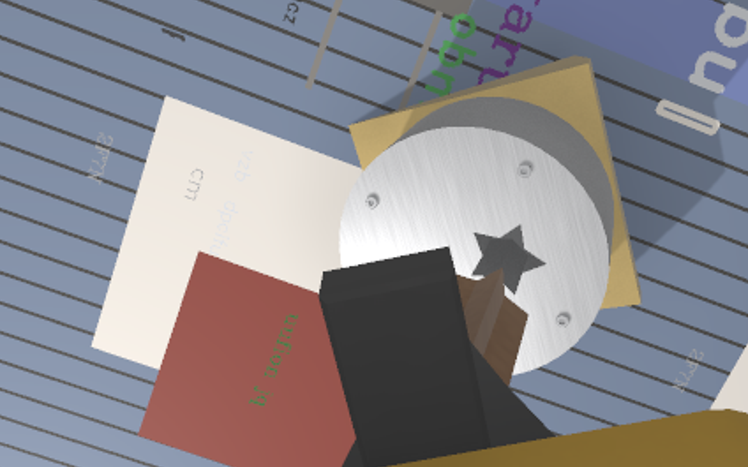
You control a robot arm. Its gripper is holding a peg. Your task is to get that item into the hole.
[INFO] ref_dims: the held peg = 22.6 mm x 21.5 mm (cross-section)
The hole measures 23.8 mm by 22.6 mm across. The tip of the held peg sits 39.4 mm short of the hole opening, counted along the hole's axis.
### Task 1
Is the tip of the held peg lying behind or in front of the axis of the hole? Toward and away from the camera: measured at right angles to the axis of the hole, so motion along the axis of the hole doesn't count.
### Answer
in front
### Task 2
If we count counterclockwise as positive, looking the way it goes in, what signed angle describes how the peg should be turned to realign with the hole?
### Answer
5°
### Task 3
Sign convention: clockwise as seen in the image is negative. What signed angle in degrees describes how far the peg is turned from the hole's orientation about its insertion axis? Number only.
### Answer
-5
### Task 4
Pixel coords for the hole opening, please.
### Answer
(504, 258)
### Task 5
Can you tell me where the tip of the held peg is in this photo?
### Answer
(482, 301)
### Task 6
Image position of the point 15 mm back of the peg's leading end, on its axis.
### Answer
(471, 329)
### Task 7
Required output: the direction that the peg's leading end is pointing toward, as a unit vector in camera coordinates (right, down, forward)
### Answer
[0.33, -0.36, 0.88]
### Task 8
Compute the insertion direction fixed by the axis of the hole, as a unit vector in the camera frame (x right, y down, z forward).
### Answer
[0.34, -0.36, 0.87]
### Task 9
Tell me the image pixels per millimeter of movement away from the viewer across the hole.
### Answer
3.0
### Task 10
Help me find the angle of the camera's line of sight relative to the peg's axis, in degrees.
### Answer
28°
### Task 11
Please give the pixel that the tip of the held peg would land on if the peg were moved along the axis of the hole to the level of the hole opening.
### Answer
(507, 244)
